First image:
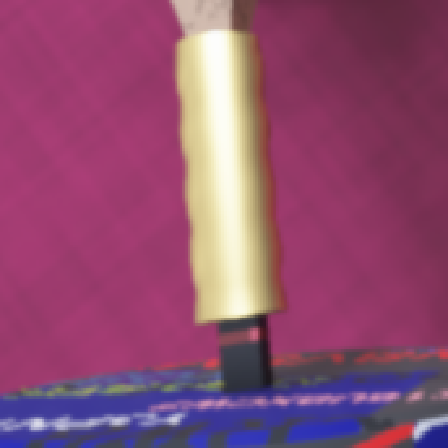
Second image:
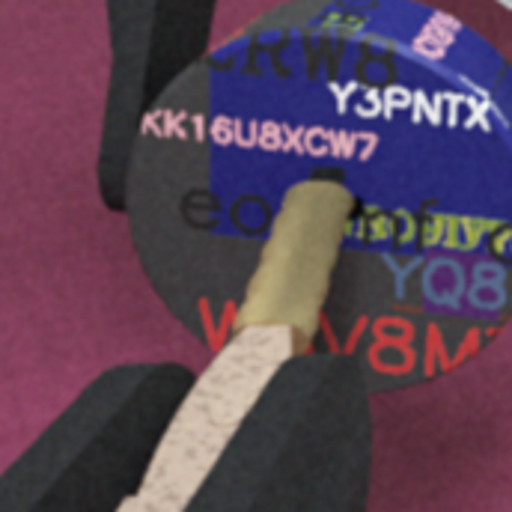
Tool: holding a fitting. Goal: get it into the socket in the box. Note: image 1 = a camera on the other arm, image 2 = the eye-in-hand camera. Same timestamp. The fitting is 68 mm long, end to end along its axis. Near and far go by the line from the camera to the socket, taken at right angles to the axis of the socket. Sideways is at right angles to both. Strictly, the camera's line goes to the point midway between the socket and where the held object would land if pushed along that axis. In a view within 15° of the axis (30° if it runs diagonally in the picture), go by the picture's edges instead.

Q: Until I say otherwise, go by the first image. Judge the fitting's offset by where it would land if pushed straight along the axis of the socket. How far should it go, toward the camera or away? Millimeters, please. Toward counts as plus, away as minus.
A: -4.6 mm

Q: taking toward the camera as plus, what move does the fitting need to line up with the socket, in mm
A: -4.6 mm

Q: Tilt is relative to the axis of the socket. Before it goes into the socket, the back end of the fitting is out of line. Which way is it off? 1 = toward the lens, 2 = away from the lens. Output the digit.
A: 2

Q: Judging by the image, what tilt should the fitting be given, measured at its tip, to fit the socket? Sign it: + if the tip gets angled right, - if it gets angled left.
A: -5°
